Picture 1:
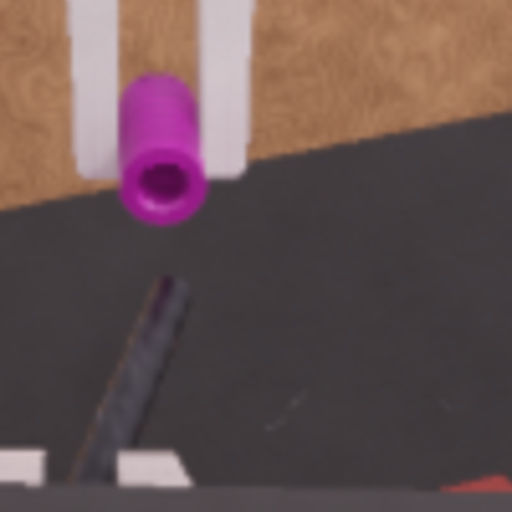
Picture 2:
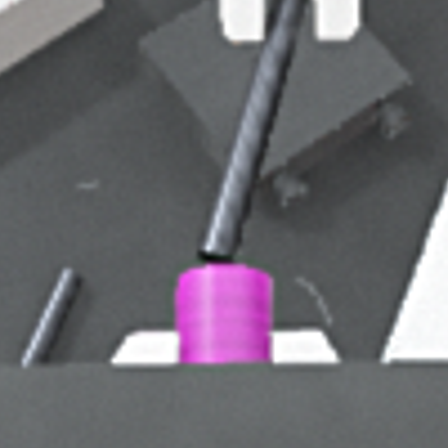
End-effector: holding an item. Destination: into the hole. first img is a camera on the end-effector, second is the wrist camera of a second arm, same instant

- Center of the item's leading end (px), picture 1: (172, 293)
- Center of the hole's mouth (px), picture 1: (163, 186)
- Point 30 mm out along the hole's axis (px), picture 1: (172, 305)
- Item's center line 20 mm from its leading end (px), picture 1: (138, 377)
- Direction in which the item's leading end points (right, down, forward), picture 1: [0.27, -0.47, 0.84]
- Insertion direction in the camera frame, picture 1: [0.00, -0.48, 0.88]
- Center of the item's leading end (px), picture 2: (215, 259)
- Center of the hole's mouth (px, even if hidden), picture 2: (224, 281)
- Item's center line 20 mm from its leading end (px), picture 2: (248, 145)
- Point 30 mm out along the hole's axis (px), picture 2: (221, 90)
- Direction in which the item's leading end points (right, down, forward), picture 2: [-0.26, 0.85, -0.46]
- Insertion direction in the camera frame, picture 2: [0.01, 0.88, -0.47]
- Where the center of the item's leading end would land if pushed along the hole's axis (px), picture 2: (216, 310)
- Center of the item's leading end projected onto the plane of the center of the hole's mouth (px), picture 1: (170, 263)
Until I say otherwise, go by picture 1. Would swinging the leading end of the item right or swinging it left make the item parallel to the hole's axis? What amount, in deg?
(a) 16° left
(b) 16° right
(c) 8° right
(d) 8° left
a
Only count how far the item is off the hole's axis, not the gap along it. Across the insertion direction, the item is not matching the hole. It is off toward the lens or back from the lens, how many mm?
Back from the lens, 13 mm.
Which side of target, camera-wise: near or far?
Far.
